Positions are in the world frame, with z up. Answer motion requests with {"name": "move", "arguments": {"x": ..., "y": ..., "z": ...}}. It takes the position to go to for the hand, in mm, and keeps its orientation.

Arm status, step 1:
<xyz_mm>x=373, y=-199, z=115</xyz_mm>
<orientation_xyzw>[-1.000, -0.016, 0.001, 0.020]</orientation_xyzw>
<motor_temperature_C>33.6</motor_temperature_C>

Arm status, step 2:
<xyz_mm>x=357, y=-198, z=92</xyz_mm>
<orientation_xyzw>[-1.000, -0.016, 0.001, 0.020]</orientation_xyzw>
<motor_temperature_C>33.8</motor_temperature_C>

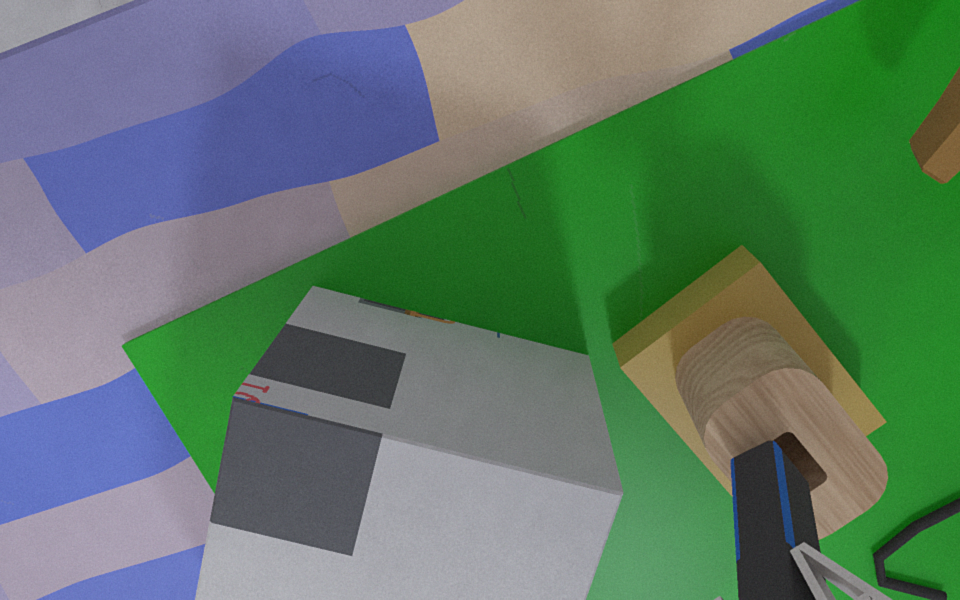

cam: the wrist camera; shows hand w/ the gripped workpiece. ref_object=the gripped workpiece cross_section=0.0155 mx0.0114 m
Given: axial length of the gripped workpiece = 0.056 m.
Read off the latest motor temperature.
33.8 C
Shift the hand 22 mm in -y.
{"name": "move", "arguments": {"x": 357, "y": -220, "z": 92}}
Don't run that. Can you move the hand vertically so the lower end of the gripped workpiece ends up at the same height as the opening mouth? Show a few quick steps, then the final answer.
Now at x=357, y=-198, z=92
Move by x=0, y=0, z=-3
x: 357 + 0 = 357
y: -198 + 0 = -198
z: 92 - 3 = 89
Answer: {"name": "move", "arguments": {"x": 357, "y": -198, "z": 89}}
